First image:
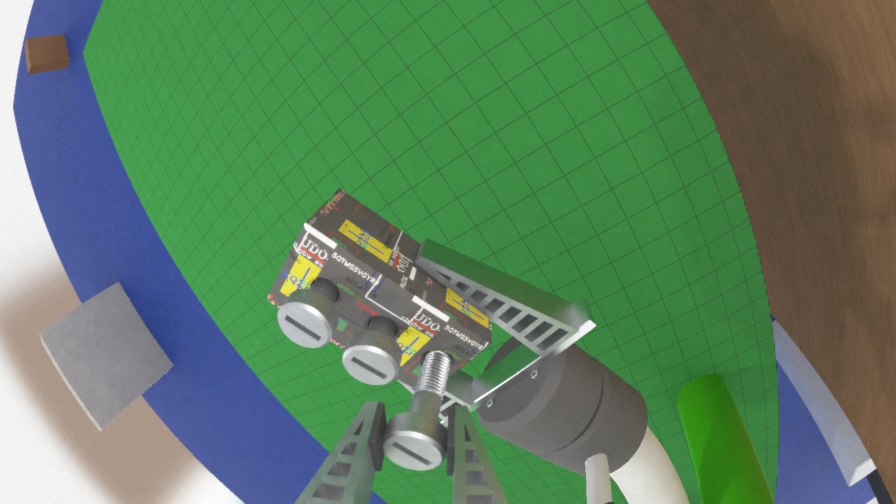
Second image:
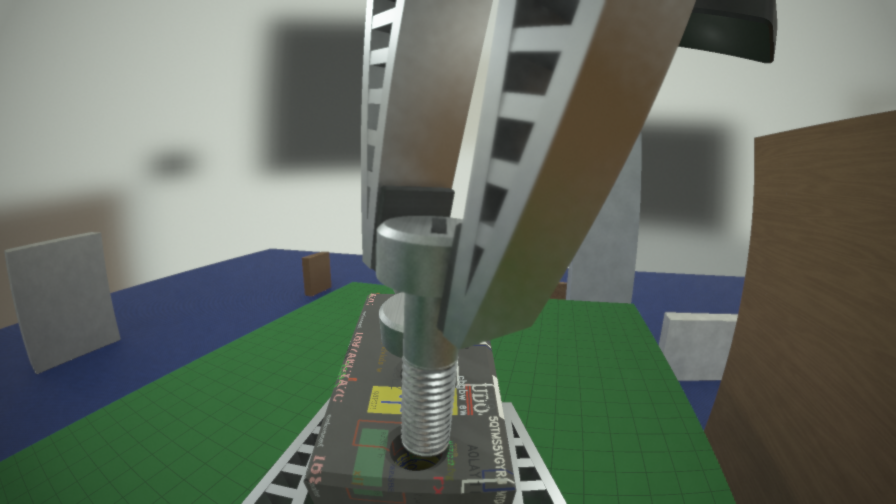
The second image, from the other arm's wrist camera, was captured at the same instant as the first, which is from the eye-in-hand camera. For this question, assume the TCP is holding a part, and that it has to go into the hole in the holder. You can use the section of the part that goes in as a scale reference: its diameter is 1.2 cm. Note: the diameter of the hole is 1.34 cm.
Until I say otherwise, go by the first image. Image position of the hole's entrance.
(437, 362)
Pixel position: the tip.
(438, 360)
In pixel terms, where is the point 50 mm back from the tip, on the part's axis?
(414, 446)
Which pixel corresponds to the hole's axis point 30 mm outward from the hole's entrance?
(429, 415)
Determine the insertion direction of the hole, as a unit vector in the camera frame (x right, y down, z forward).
[0.08, -0.49, 0.87]
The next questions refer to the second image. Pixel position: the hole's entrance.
(416, 446)
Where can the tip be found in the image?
(425, 441)
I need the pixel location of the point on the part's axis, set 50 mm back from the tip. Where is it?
(437, 242)
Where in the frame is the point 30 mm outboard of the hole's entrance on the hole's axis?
(410, 353)
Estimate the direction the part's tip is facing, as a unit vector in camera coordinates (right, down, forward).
[-0.07, 0.97, 0.25]
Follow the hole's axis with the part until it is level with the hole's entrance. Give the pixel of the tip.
(425, 443)
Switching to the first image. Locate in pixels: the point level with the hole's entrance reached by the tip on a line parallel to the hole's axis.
(438, 358)
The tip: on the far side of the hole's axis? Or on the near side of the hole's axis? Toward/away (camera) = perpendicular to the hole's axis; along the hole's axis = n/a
near side
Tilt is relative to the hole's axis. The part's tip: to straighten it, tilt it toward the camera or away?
Toward, by 7°.
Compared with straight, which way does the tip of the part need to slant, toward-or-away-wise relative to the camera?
Toward the camera
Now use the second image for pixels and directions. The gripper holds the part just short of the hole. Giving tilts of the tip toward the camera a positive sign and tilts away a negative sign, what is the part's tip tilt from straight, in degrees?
+7°
